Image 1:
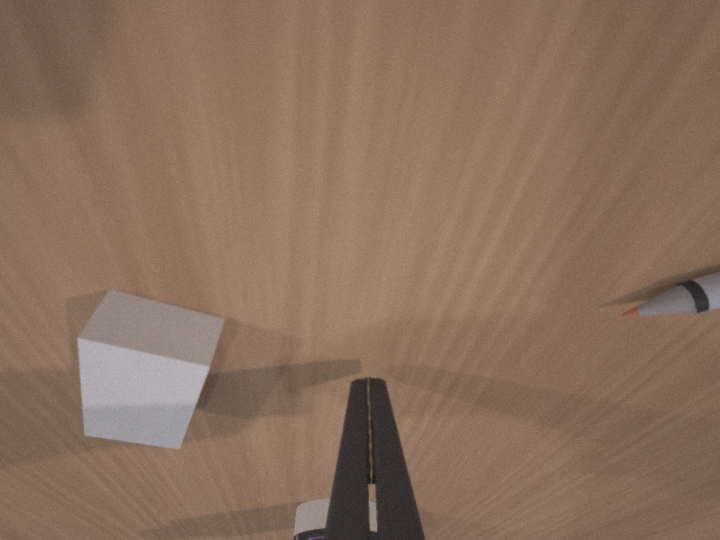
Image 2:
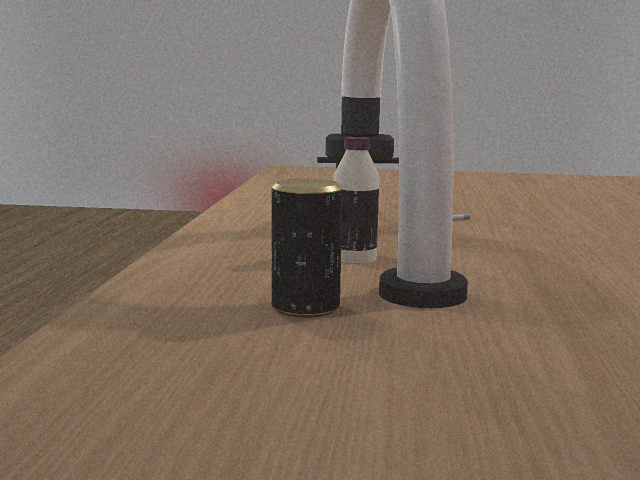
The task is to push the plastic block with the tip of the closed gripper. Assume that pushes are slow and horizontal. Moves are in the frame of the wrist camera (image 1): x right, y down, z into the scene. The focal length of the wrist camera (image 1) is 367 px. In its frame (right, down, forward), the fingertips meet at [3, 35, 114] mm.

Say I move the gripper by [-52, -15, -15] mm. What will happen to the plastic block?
It slides, and turns counterclockwise by about 25° (seen from above).

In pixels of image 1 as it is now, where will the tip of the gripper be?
[174, 345]

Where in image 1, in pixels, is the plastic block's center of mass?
[149, 381]

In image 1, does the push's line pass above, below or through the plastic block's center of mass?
Above it
